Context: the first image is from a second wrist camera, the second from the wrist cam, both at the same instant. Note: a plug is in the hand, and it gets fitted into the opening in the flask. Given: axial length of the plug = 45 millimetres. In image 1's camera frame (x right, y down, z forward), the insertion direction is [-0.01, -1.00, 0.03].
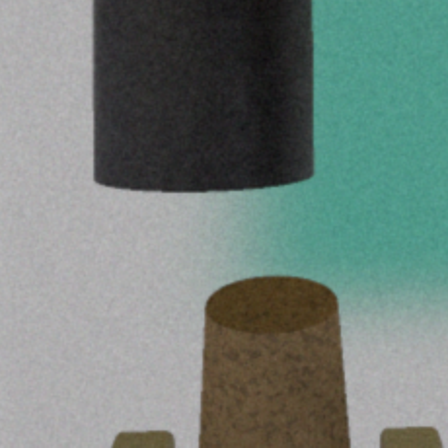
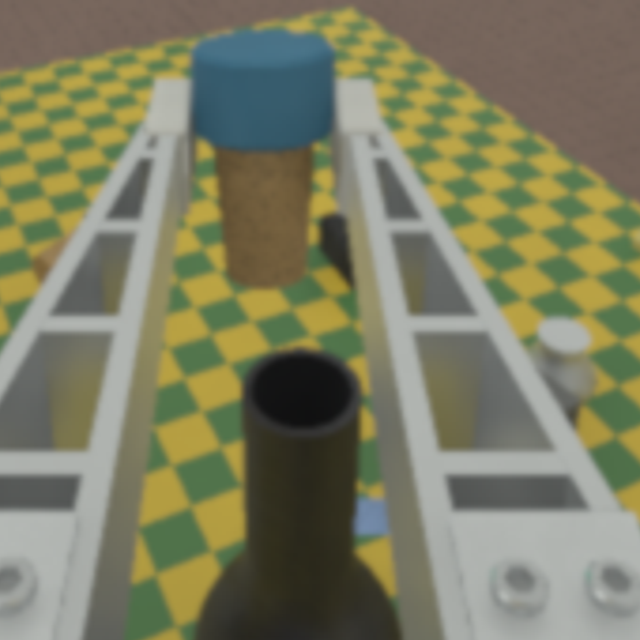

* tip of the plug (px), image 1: (271, 303)
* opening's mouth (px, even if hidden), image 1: (204, 175)
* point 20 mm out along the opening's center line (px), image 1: (206, 366)
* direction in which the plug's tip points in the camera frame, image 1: [-0.01, -0.99, -0.16]
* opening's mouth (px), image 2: (301, 389)
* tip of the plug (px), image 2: (266, 270)
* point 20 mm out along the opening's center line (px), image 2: (303, 306)
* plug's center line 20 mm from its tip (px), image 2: (264, 174)
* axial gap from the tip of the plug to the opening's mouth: 17.1 mm
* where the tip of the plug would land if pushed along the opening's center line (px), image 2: (266, 337)
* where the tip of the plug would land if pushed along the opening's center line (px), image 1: (270, 157)
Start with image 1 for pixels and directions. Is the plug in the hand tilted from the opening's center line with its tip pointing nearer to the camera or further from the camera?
nearer
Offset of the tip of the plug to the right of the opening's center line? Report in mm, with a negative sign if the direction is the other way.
7.3
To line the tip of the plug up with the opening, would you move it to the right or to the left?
left
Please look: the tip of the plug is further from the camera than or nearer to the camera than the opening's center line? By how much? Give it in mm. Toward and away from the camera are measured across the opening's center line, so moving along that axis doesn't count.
13.9 mm further
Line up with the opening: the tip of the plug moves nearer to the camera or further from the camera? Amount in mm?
13.9 mm nearer
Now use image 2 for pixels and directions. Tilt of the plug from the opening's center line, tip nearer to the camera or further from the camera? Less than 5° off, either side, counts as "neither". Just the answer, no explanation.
nearer
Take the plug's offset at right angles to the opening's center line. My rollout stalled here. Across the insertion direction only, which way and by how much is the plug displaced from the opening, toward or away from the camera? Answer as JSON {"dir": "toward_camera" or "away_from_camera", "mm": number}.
{"dir": "away_from_camera", "mm": 14.1}
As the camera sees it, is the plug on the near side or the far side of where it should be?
the far side
